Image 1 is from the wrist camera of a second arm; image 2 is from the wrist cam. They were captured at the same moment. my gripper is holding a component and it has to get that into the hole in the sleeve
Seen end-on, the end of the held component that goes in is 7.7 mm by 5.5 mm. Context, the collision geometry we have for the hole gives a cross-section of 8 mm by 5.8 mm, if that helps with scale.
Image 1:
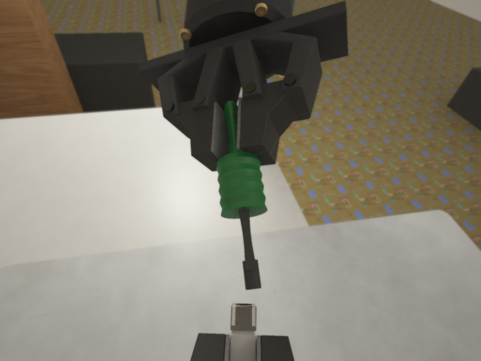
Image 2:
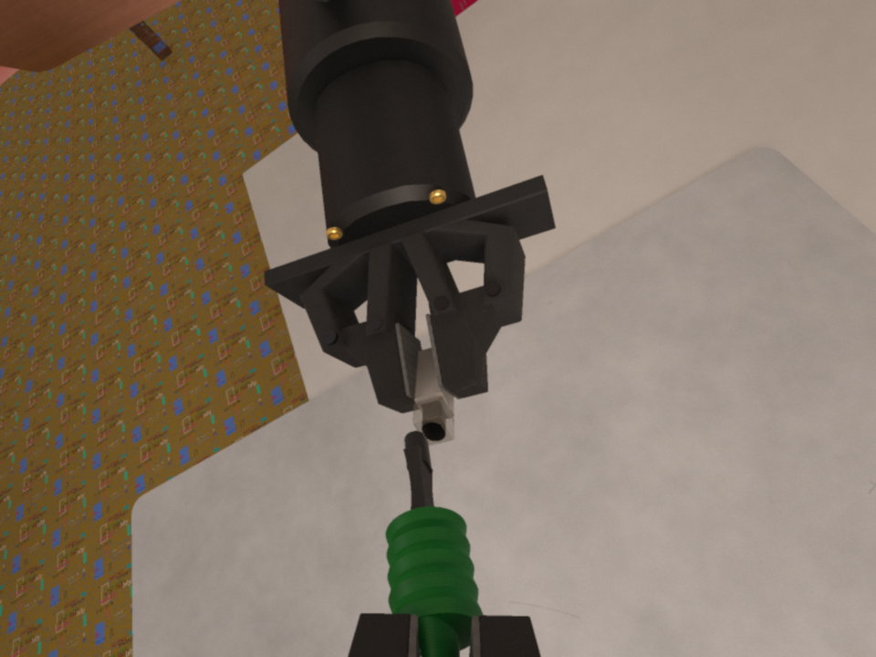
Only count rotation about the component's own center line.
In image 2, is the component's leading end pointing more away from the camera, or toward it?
Away
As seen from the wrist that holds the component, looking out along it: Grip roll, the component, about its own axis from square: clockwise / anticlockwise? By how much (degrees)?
Anticlockwise, 19 degrees
